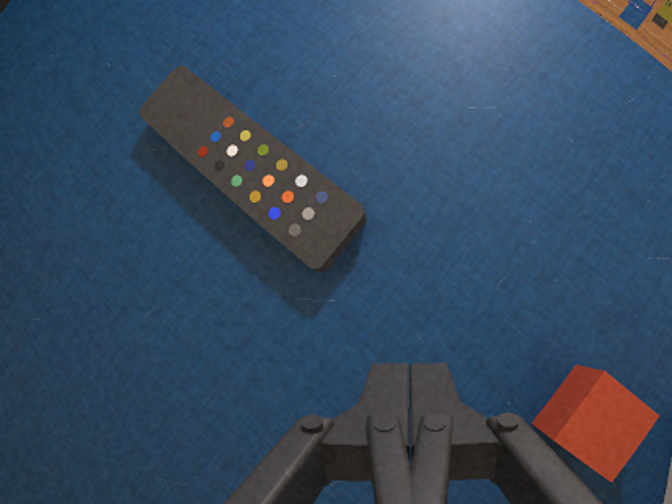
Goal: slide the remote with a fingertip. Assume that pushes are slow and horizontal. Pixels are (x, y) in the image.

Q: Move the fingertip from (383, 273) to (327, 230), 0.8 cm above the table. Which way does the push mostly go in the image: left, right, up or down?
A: left

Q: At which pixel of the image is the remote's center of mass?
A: (241, 159)

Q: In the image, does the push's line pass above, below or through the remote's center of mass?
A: Through it

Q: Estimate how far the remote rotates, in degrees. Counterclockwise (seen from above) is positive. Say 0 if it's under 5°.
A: 0
